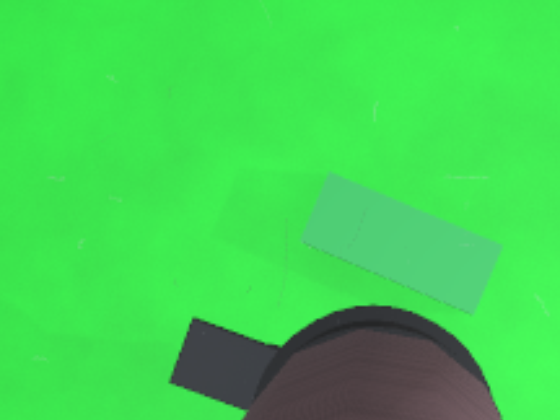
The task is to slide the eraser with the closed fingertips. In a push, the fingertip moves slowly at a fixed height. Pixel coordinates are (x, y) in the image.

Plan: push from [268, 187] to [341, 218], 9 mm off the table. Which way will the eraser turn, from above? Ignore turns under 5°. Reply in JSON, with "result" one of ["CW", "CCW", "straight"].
{"result": "straight"}
